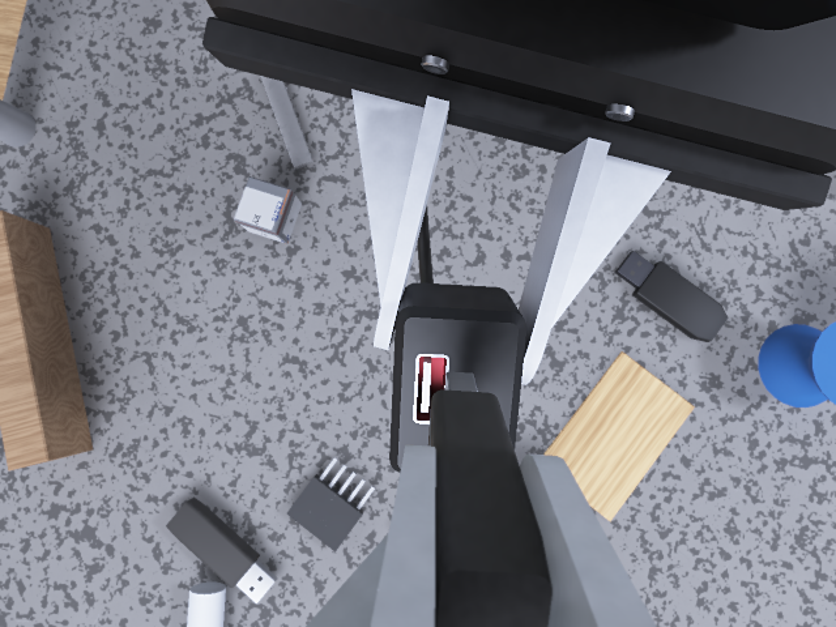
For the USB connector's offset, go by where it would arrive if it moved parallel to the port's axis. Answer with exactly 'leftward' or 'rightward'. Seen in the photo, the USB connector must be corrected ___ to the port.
leftward
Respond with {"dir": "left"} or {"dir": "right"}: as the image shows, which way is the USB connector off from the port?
{"dir": "right"}
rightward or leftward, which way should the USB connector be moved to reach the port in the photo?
leftward
